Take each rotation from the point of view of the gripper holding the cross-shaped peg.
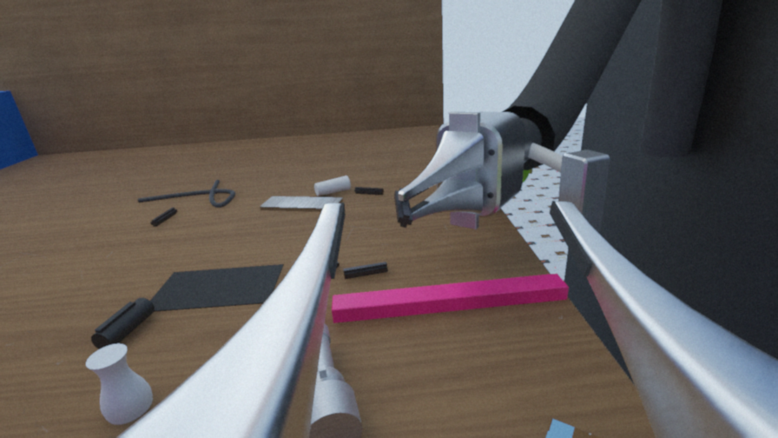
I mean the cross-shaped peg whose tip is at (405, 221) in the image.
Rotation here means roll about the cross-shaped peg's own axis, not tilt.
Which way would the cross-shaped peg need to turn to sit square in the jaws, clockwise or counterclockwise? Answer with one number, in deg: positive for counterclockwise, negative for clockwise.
-18.3

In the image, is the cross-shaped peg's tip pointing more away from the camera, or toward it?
Toward

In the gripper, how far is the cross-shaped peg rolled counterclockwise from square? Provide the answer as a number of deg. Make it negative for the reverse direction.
18.3
